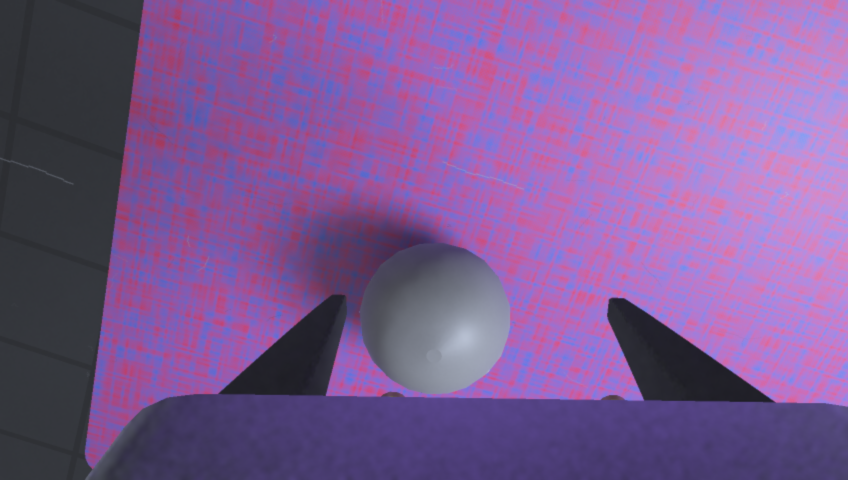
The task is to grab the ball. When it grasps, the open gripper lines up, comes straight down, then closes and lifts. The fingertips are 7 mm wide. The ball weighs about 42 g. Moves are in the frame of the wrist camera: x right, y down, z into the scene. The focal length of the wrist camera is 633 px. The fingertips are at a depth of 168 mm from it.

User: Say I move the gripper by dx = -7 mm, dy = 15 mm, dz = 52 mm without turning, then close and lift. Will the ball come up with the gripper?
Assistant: Yes
